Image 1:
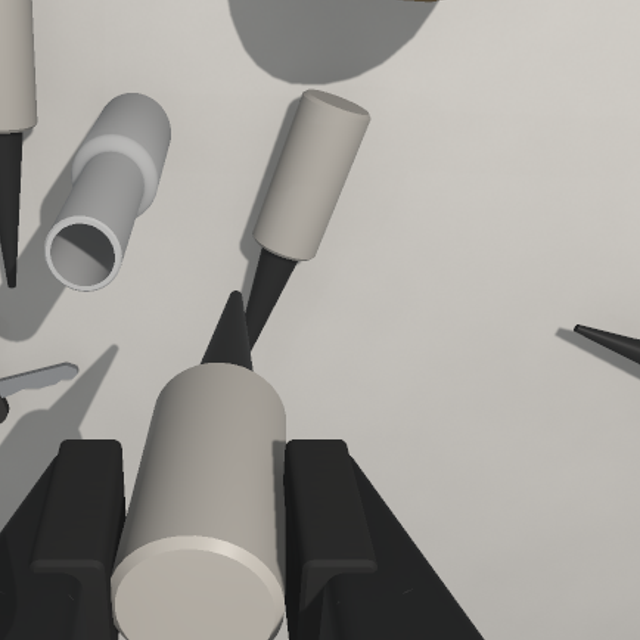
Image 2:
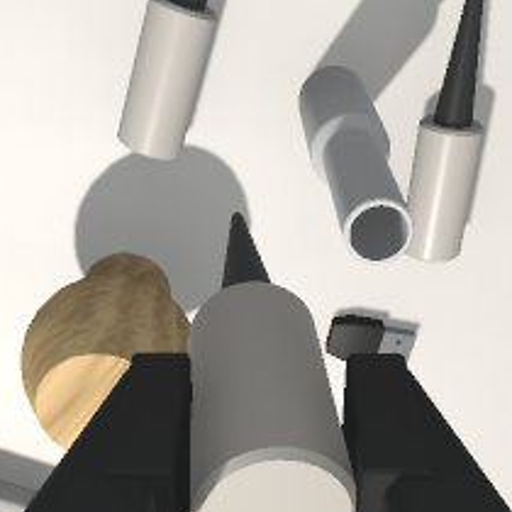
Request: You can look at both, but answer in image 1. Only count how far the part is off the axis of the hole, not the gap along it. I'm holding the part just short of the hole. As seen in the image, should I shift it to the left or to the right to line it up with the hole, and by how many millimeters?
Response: To the left, 30 mm
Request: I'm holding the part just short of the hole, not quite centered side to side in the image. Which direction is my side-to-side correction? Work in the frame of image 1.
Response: Leftward.
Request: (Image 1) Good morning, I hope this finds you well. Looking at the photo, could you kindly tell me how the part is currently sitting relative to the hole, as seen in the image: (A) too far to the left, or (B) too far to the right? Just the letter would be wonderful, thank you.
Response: B
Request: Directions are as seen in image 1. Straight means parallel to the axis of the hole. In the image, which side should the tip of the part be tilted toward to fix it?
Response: Left
